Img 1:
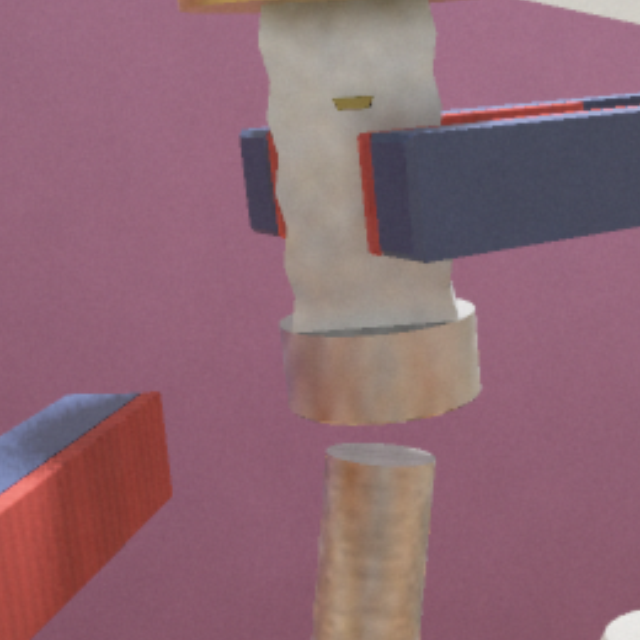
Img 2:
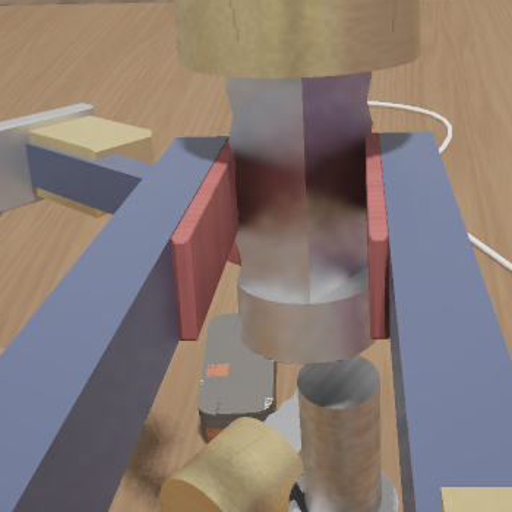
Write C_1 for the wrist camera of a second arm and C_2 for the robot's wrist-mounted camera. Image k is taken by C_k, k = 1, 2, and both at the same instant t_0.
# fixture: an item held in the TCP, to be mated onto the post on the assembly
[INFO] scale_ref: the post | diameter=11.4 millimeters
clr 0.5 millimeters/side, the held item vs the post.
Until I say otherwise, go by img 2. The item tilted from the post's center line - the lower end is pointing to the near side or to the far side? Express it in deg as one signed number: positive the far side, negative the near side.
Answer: -11
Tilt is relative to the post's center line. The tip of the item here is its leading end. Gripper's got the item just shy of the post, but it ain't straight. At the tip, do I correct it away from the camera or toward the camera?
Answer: Away
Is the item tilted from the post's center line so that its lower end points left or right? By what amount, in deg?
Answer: 1° left
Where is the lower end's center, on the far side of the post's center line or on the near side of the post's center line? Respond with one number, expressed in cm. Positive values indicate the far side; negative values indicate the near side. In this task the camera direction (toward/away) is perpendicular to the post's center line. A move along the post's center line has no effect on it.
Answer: +0.24
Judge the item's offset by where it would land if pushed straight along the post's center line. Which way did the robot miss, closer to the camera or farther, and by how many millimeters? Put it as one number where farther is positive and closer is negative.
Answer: +2.4 mm
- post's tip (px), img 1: [381, 454]
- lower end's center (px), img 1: [385, 398]
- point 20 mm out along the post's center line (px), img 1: [397, 260]
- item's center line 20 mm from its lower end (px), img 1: [366, 195]
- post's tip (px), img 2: [338, 379]
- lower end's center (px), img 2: [310, 330]
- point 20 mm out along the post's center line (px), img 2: [333, 256]
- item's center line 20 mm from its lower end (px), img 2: [304, 190]
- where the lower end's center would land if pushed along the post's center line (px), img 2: [312, 368]
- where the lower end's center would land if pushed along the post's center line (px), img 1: [380, 462]
